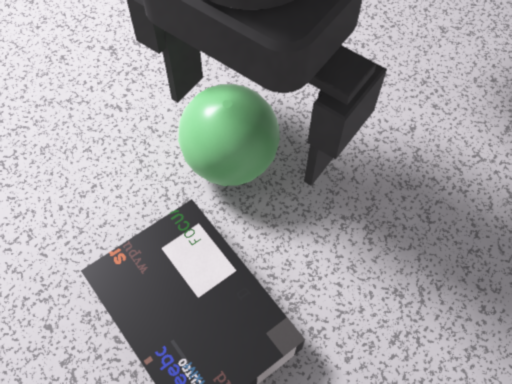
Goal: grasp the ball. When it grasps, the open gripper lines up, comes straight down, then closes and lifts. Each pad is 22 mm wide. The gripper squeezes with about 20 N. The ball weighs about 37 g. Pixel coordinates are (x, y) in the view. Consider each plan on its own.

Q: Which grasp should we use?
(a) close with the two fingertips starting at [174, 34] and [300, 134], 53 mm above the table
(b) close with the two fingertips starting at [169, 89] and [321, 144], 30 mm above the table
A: (b)

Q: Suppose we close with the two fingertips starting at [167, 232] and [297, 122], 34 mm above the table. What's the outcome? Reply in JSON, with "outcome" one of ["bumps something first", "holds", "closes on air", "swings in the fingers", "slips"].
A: {"outcome": "slips"}

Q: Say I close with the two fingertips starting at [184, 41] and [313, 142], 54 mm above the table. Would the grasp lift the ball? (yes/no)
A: no

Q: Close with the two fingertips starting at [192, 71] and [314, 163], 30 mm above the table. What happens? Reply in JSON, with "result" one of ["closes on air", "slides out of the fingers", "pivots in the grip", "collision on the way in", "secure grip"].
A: {"result": "secure grip"}

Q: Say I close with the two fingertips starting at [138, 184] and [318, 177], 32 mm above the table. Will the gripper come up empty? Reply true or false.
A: true

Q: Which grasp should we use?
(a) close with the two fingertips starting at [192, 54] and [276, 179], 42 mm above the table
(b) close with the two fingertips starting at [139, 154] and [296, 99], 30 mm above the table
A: (b)
